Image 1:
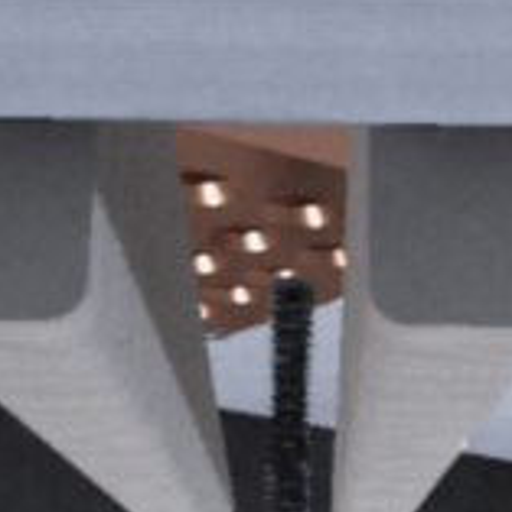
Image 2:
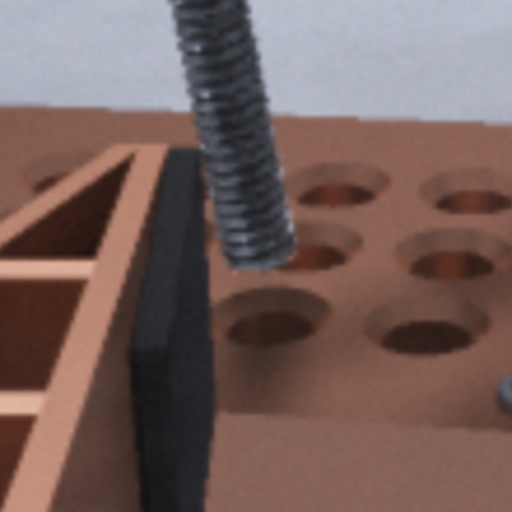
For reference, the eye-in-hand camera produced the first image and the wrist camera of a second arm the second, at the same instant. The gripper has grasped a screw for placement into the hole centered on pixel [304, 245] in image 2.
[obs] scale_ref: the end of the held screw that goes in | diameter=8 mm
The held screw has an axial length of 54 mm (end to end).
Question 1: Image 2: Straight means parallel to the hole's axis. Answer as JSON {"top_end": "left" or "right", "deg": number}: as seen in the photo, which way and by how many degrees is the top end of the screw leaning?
{"top_end": "left", "deg": 7}
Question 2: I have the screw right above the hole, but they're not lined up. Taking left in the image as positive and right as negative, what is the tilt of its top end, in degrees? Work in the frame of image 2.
7°
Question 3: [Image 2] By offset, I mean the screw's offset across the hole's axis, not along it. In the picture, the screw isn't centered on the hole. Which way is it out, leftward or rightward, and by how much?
Leftward, 5 mm
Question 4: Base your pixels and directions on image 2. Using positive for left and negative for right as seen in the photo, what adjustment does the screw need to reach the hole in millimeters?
-5 mm
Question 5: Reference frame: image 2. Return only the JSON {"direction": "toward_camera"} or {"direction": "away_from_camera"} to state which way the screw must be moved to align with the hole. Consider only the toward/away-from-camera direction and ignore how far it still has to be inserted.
{"direction": "away_from_camera"}
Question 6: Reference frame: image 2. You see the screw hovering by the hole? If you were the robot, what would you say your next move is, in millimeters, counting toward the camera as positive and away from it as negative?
-10 mm
